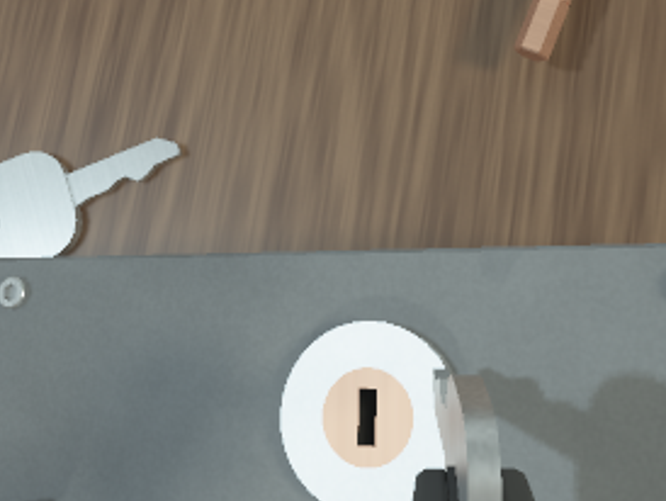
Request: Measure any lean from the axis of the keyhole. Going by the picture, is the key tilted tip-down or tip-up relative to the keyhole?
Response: tip-up

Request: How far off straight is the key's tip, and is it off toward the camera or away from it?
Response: 22°, away from the camera

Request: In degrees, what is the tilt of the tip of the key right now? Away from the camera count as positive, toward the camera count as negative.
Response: +22°

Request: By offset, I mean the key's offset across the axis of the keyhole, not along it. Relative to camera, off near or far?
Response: Near

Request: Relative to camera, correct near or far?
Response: Far

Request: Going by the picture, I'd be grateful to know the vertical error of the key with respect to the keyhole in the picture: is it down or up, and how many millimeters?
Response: Up, 5 mm

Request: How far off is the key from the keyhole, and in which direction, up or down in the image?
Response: 5 mm up
